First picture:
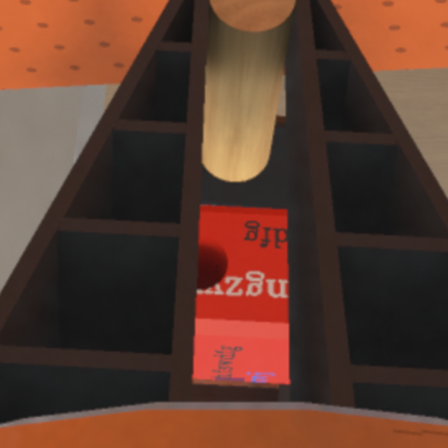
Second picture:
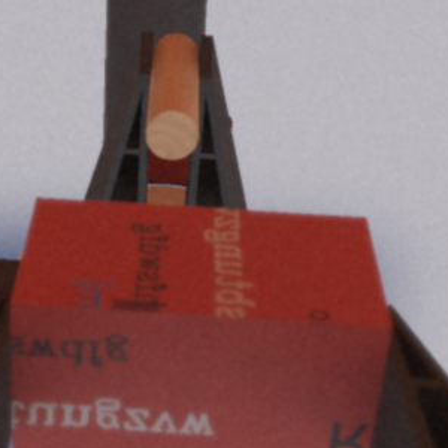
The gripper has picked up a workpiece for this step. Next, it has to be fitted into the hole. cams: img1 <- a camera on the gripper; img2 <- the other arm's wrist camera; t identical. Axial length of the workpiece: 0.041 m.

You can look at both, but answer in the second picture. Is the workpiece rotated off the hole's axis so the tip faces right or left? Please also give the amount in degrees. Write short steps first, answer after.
Tip at (172, 135)
30 mm back along its center line: (175, 75)
If it were straight, that would be at (175, 75)
The difference has a component of 0.0 px right
At about 4.82 px/mm, that's 0.0 / 4.82 = 0.0 mm
Its back end leans asin(0.0 / 30) = 0° that way
Final answer: 0°
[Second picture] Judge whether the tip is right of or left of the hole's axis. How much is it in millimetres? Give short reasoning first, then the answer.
Tip at (172, 135), hole at (191, 274)
Gap along the axis ≈ 60.0 mm
Pushed straight in, it lands at (163, 305)
Its miss has a component of 26.0 px left
Scale that way ≈ 6.85 px/mm
Offset = 26.0 / 6.85 = 3.8 mm
Final answer: Left, 3.8 mm
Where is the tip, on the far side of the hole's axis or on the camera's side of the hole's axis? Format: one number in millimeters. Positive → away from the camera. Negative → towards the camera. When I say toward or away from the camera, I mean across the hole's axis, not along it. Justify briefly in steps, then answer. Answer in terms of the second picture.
Tip at (172, 135), hole at (191, 274)
Gap along the axis ≈ 60.0 mm
Pushed straight in, it lands at (163, 305)
Its miss has a component of 31.8 px away from the camera
Scale that way ≈ 5.85 px/mm
Offset = 31.8 / 5.85 = 5.4 mm
Final answer: +5.4
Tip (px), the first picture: (234, 149)
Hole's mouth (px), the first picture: (199, 262)
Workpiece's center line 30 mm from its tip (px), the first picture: (246, 43)
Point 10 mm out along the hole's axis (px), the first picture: (200, 242)
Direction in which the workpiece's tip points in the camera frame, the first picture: [-0.02, 0.49, 0.87]
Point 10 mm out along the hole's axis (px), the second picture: (191, 240)
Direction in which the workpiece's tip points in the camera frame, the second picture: [-0.05, 0.55, -0.84]
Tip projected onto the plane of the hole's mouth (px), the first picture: (218, 293)
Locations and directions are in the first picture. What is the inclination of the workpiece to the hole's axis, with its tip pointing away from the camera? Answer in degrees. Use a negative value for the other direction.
0
